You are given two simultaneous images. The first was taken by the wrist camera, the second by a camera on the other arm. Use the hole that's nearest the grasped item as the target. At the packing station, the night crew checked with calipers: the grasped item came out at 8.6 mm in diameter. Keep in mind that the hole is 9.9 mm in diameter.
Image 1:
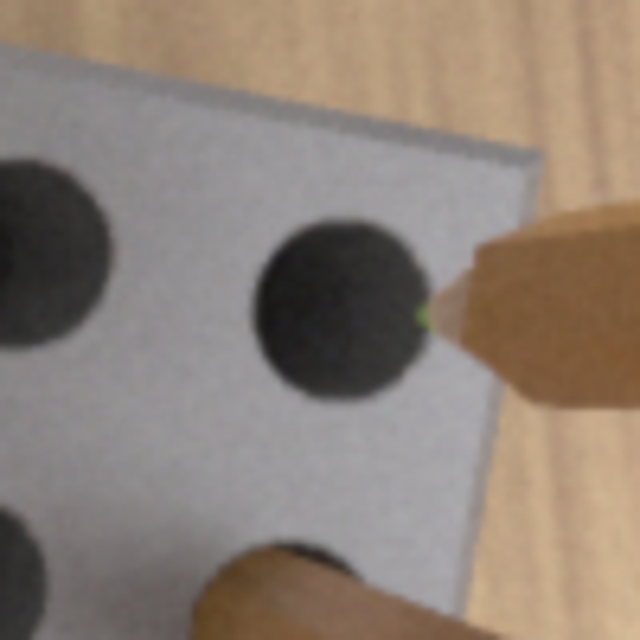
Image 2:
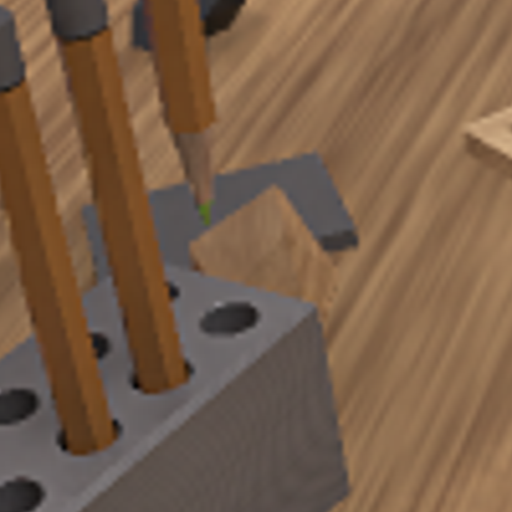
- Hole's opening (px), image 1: (343, 310)
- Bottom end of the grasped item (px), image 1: (427, 316)
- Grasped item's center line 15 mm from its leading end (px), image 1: (524, 310)
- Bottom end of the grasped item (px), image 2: (207, 225)
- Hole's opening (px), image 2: (228, 318)
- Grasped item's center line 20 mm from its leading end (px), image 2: (188, 113)
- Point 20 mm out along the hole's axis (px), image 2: (207, 214)
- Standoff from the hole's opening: 18.0 mm
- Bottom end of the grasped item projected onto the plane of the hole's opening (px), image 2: (226, 318)
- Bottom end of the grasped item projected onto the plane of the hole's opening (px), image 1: (336, 310)
